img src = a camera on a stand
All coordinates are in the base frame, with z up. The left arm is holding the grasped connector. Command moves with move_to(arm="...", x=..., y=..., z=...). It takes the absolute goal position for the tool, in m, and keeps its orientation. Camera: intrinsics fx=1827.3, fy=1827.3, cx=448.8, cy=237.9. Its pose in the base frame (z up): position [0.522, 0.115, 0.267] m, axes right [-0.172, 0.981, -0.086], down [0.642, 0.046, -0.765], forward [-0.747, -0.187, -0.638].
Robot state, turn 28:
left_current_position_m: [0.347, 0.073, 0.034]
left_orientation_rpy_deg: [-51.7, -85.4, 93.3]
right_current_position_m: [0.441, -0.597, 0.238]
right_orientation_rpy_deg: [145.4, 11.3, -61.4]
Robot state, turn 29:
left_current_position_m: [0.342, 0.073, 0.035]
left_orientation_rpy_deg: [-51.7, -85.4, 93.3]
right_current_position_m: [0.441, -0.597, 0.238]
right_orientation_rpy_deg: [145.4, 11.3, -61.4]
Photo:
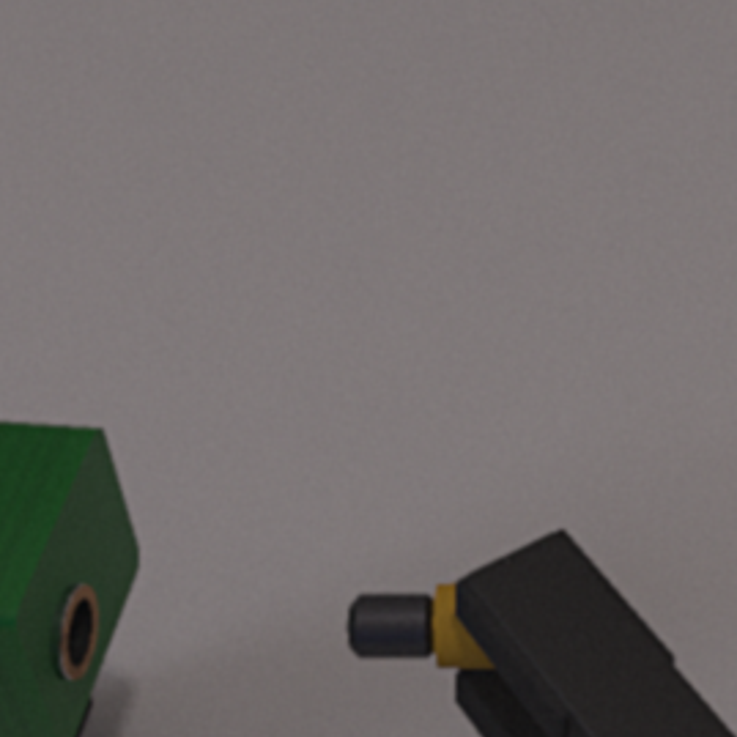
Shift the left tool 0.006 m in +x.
move_to(arm="left", x=0.348, y=0.073, z=0.035)

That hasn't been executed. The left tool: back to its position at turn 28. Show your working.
Now at [0.342, 0.073, 0.035]
Move by [0.005, 0.000, -0.001]
x: 0.342 + 0.005 = 0.347
y: 0.073 + 0.000 = 0.073
z: 0.035 - 0.001 = 0.034
=> move_to(arm="left", x=0.347, y=0.073, z=0.034)

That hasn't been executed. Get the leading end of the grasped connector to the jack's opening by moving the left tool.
move_to(arm="left", x=0.349, y=0.030, z=0.036)
